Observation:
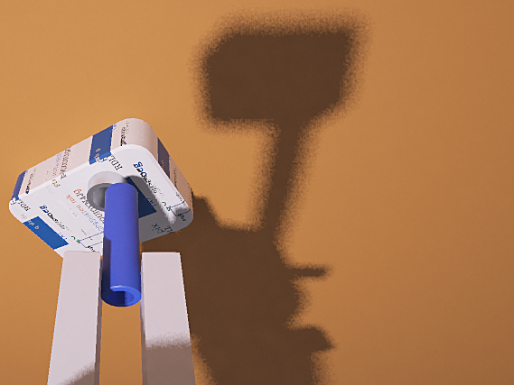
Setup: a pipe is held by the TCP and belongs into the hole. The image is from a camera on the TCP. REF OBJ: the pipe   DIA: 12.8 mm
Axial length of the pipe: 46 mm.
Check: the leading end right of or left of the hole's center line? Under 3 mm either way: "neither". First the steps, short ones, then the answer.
Leading end at [121, 194], hole at [107, 198]
Gap along the axis ≈ 7.5 mm
Pushed straight in, it lands at [122, 181]
Its miss has a component of 13.7 px right
Scale that way ≈ 2.41 px/mm
Offset = 13.7 / 2.41 = 5.7 mm
Final answer: Right

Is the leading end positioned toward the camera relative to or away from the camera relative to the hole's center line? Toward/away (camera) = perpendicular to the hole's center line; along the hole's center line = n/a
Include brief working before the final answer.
Leading end at [121, 194], hole at [107, 198]
Gap along the axis ≈ 7.5 mm
Pushed straight in, it lands at [122, 181]
Its miss has a component of 17.7 px toward the camera
Scale that way ≈ 1.73 px/mm
Offset = 17.7 / 1.73 = 10.2 mm
Final answer: Toward

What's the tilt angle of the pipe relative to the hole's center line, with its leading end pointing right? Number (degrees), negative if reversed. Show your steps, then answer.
Leading end at [121, 194]
30 mm back along its center line: [121, 256]
If it were straight, that would be at [117, 256]
The difference has a component of 3.9 px right
At about 2.94 px/mm, that's 3.9 / 2.94 = 1.3 mm
Its tail end leans asin(1.3 / 30) = 2° that way, so its leading end points left
Final answer: -2

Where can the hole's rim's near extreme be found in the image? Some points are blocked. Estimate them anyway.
[107, 187]

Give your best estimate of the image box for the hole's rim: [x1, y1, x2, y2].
[91, 187, 122, 208]

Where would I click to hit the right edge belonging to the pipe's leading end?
[137, 195]

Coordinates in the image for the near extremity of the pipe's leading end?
[122, 182]

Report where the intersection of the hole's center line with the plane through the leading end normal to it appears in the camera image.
[105, 210]
